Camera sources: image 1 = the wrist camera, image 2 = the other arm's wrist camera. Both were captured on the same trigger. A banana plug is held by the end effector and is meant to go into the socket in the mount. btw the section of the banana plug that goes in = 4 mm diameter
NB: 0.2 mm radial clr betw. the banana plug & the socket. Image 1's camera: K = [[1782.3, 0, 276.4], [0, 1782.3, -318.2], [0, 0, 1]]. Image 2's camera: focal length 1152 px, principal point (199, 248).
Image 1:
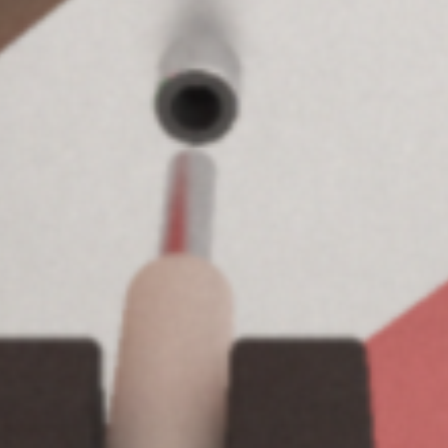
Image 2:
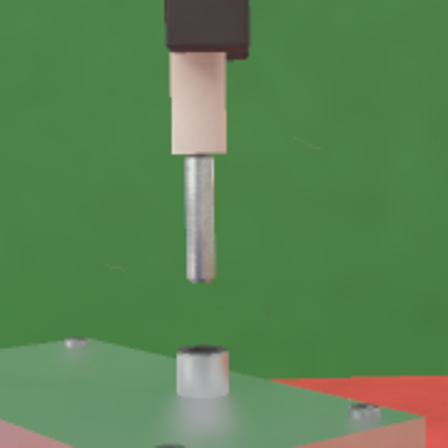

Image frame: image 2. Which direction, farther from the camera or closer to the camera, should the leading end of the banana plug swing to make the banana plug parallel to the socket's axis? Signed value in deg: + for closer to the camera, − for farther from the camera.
0
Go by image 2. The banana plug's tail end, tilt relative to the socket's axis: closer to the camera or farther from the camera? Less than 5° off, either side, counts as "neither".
neither
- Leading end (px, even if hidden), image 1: (192, 168)
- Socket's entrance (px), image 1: (196, 107)
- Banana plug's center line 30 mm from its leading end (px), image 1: (169, 416)
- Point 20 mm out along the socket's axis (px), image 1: (184, 240)
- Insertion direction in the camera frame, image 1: [0.00, -0.25, 0.97]
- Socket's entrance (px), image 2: (202, 349)
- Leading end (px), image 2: (201, 281)
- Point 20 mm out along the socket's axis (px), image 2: (200, 208)
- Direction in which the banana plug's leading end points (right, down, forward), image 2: [0.01, 1.00, 0.09]
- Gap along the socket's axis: 10 mm
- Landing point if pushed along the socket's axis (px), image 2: (202, 350)
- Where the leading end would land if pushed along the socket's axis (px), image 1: (197, 108)
